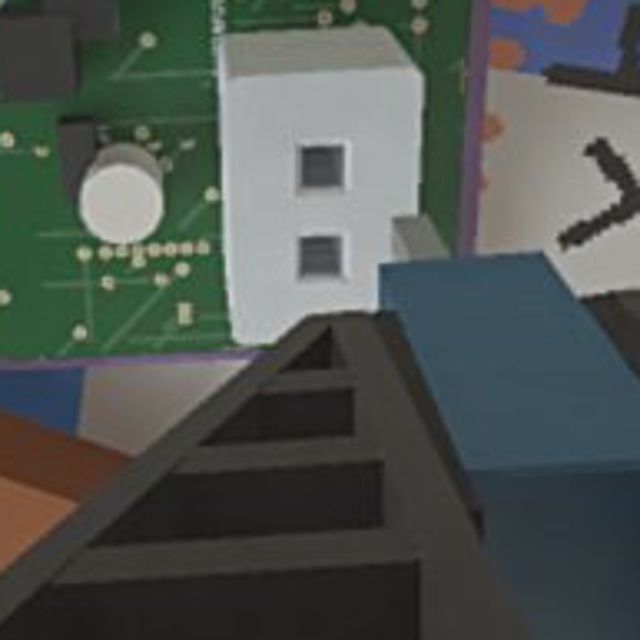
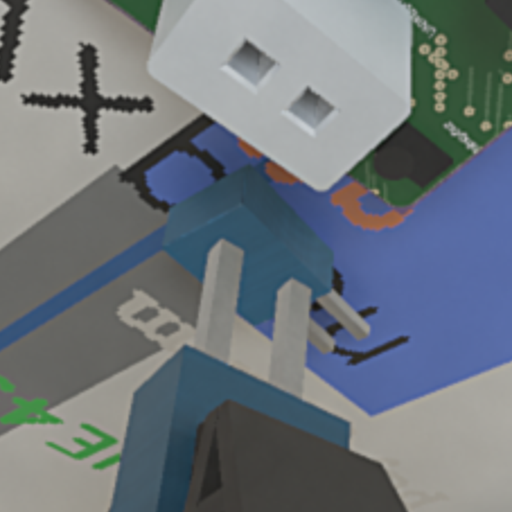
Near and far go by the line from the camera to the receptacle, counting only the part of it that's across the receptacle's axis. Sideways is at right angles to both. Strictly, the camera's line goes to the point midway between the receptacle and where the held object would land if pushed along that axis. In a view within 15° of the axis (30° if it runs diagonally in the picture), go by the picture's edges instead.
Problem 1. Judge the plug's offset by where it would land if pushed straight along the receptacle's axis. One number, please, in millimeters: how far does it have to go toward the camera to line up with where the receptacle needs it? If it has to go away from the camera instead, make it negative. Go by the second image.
+4 mm
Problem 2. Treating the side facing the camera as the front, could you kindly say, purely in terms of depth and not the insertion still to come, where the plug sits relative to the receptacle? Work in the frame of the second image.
Behind it
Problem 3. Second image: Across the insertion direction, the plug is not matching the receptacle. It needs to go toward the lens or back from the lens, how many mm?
Toward the lens, 4 mm.
